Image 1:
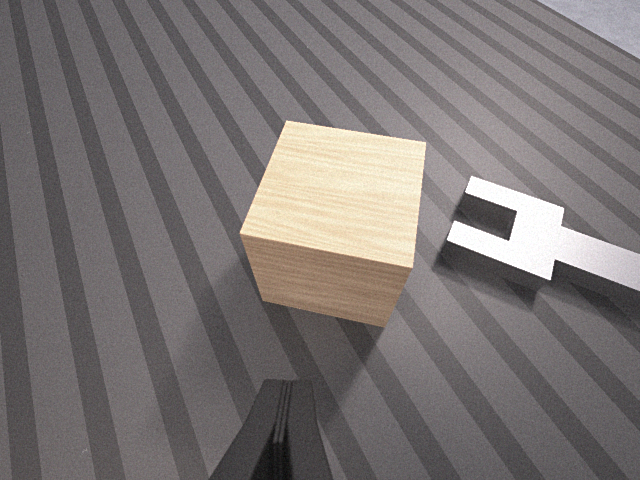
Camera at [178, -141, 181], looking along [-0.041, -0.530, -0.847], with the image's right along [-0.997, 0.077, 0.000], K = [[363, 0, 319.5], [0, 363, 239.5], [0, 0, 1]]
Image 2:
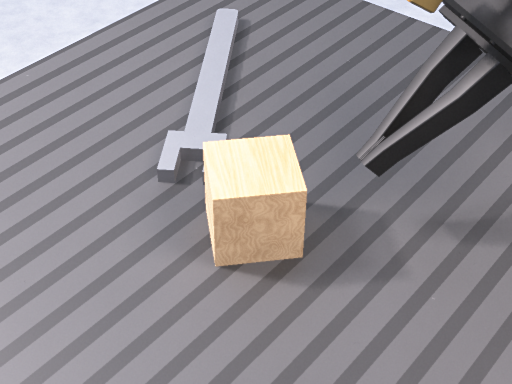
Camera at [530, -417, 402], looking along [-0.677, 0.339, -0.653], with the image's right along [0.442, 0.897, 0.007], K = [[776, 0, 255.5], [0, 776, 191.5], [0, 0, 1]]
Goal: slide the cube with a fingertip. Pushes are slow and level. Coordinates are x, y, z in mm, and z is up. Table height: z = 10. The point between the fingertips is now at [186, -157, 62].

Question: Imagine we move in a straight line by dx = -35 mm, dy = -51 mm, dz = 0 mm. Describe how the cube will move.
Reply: It slides, and turns counterclockwise by about 15° (seen from above).

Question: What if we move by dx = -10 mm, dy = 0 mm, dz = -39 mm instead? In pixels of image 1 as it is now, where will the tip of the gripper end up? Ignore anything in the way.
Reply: [320, 419]
